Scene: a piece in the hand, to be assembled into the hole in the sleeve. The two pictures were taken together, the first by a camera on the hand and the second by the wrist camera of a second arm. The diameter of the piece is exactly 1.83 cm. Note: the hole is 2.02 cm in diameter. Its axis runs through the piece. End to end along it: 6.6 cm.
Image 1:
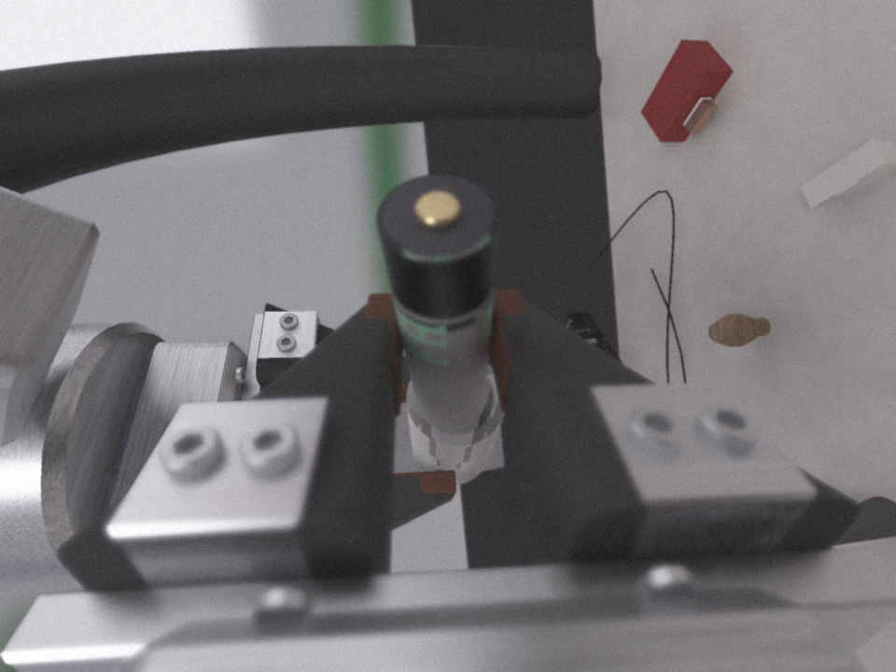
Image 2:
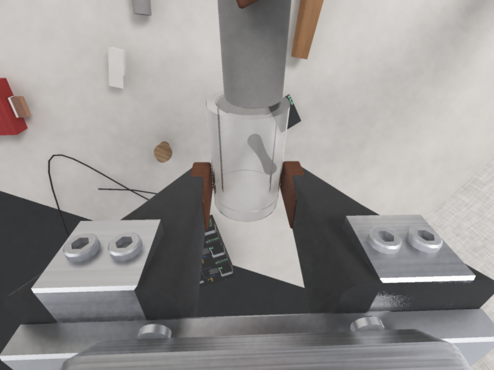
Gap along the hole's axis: 2.4 mm
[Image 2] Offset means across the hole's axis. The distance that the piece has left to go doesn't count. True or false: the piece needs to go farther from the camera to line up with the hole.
True
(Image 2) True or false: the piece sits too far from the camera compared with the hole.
False
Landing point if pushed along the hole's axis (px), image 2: x=253, y=103
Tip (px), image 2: x=253, y=96
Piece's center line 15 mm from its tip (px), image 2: x=253, y=43
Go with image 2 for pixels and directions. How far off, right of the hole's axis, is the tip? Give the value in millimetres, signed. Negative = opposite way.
+1.7
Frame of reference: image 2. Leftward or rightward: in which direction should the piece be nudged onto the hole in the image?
Leftward
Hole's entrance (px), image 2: x=247, y=101
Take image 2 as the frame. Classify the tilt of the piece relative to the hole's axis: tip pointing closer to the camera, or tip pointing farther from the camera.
Farther
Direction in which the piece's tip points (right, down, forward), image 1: [0.03, 0.54, 0.84]
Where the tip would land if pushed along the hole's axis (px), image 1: x=450, y=402
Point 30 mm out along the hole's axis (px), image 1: x=462, y=340
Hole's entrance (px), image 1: x=456, y=396
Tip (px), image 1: x=450, y=398
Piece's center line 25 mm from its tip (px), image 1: x=447, y=351
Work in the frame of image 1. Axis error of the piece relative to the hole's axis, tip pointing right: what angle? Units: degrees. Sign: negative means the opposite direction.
+4
